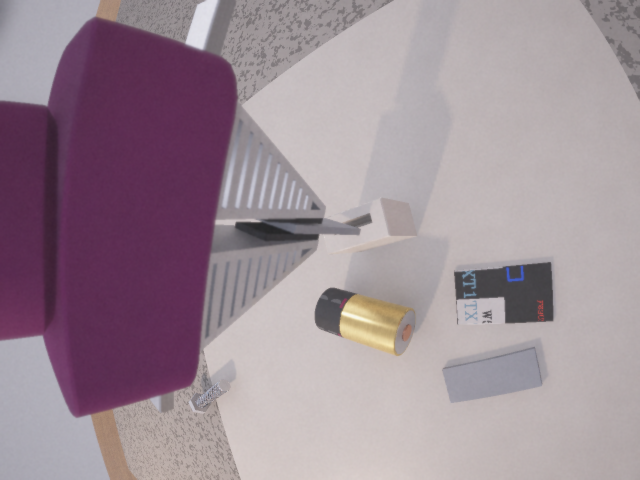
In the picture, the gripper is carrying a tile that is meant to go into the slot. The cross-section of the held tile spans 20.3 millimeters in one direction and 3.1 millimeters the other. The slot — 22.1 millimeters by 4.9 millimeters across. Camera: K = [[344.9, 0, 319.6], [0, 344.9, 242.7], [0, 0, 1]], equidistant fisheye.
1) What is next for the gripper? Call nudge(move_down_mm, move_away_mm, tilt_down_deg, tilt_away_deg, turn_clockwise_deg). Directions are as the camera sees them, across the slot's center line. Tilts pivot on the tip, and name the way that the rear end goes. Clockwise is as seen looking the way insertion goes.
nudge(-1.1, -3.7, 1, 5, -31)
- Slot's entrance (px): (351, 224)
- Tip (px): (342, 226)
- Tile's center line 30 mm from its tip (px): (306, 223)
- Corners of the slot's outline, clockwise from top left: (332, 225), (370, 212), (372, 222), (334, 235)
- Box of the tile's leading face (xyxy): [323, 217, 361, 235]
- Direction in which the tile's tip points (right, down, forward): [0.53, -0.01, 0.84]
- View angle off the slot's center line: 33°
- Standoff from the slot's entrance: 2.8 mm
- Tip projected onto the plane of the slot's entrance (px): (345, 226)
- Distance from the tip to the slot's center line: 3.8 mm
